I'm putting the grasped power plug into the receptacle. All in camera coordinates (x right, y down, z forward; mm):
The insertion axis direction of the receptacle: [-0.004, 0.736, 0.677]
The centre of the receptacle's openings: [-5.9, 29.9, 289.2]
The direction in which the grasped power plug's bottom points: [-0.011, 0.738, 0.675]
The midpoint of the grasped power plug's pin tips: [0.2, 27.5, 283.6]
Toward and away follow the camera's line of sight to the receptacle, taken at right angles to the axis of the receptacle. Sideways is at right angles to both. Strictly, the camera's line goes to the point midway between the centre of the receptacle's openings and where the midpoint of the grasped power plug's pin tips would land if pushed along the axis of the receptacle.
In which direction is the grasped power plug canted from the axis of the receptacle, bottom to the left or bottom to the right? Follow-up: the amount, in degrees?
0.4° left
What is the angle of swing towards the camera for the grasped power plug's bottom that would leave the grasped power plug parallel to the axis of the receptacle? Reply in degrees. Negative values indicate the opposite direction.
-0.2
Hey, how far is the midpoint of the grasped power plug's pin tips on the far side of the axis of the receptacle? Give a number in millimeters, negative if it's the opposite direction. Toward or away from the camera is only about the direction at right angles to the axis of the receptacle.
-3
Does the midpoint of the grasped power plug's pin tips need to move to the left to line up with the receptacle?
Yes
